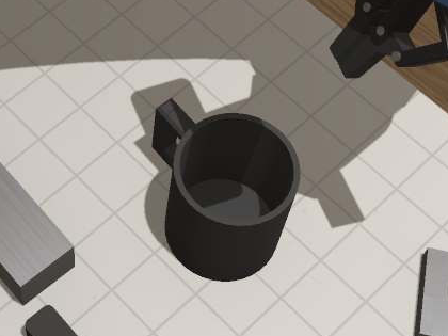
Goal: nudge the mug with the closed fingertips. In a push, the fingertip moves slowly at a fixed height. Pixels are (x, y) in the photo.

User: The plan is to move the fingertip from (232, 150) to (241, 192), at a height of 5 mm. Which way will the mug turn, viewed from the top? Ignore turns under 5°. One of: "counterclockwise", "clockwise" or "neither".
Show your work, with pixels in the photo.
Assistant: In the photo, it goes mostly down.
The center of mass is at (220, 195). Projected to the push's height, it's at (215, 216).
The push's line passes right of the center of mass.
Pushing down, right of the center of mass, turns it clockwise.
Answer: clockwise
